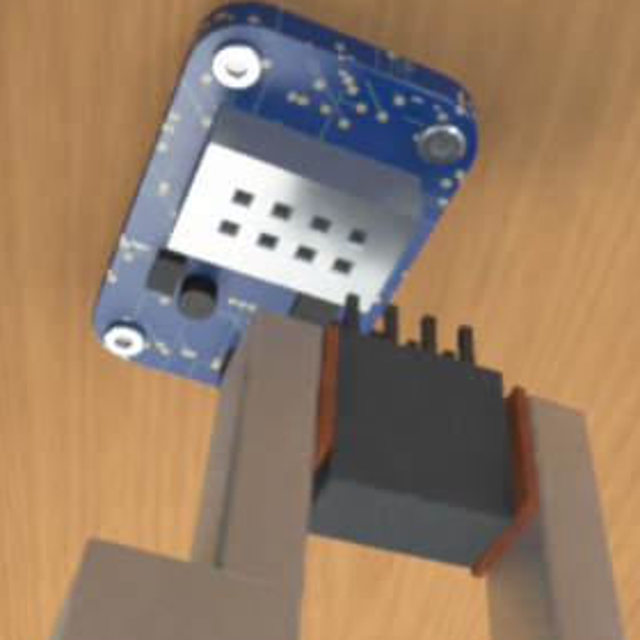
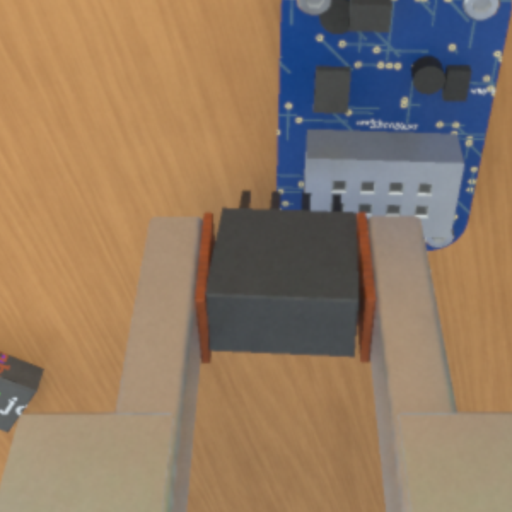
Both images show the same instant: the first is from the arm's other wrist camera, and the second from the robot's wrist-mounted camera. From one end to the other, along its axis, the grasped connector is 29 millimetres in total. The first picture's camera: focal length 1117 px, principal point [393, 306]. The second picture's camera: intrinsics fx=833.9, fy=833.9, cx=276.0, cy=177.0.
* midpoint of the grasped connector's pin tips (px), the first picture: [401, 326]
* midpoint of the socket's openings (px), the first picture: [293, 234]
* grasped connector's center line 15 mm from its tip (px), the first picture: [402, 421]
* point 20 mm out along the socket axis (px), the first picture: [281, 347]
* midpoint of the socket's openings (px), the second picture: [380, 199]
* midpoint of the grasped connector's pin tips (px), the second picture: [291, 207]
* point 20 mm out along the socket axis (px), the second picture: [389, 277]
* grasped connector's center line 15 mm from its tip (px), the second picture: [286, 263]
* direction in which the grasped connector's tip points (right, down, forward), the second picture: [0.06, -0.55, 0.83]
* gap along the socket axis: 6.9 mm
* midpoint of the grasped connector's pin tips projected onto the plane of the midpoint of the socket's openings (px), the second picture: [292, 183]
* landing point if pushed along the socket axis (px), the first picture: [400, 289]

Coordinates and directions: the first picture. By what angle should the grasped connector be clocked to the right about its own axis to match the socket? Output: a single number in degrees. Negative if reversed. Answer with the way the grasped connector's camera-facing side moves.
2

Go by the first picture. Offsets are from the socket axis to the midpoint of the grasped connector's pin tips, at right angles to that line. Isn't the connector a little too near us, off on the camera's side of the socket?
No

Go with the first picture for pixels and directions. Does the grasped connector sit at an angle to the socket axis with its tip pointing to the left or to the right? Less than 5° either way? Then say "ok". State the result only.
ok

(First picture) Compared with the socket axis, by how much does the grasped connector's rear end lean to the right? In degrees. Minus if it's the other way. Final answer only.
1

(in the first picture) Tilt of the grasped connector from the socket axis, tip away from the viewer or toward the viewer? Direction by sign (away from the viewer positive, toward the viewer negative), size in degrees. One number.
-4
